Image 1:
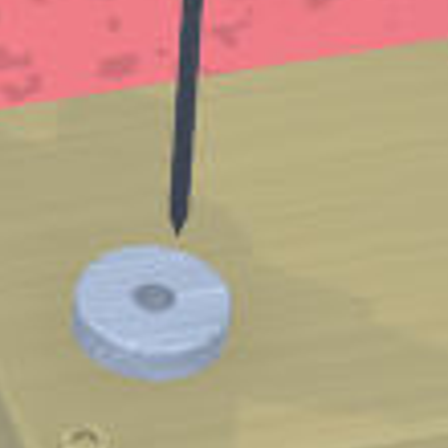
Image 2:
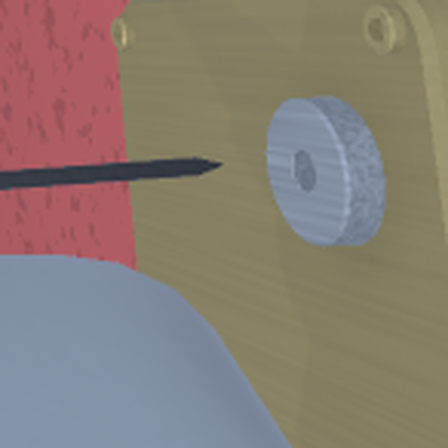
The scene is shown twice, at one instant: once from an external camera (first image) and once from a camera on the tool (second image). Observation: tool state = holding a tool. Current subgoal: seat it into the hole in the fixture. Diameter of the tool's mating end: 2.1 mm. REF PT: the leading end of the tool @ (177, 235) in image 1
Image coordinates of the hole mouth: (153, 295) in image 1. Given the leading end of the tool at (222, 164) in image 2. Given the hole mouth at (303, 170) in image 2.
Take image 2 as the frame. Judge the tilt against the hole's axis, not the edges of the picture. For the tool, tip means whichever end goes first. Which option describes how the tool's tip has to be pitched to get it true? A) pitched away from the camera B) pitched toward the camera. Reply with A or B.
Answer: B

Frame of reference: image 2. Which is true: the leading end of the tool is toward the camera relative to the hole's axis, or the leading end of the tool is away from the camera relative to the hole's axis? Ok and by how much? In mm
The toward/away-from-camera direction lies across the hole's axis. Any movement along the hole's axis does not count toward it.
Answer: 1.0 mm away

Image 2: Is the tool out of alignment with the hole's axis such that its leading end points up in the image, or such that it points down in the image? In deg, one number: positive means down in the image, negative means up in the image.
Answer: -2

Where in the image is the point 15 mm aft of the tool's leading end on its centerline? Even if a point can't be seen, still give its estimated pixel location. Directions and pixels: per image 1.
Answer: (184, 121)

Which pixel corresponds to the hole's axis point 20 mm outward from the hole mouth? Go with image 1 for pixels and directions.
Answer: (177, 148)

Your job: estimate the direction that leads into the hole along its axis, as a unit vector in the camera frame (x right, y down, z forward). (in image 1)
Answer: [-0.01, 0.65, 0.76]

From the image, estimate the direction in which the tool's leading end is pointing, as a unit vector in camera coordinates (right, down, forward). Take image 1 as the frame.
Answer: [0.06, 0.66, 0.75]

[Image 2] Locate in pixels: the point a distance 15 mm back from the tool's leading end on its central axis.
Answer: (99, 173)

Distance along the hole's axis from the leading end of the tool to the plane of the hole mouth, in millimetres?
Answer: 9.0 mm

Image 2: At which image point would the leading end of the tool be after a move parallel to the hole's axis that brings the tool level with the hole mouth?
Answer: (297, 162)

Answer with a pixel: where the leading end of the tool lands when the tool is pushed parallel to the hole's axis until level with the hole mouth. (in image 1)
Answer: (166, 299)
